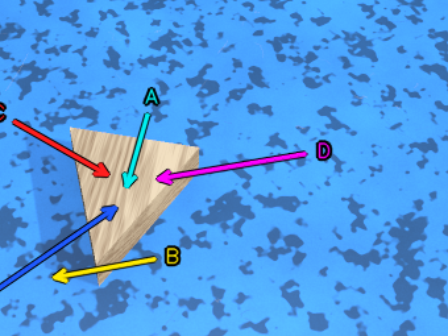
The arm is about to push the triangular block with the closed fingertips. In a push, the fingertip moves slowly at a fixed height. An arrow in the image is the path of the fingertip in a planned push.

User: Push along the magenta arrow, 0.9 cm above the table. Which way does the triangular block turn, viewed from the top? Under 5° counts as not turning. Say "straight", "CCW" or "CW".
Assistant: CCW
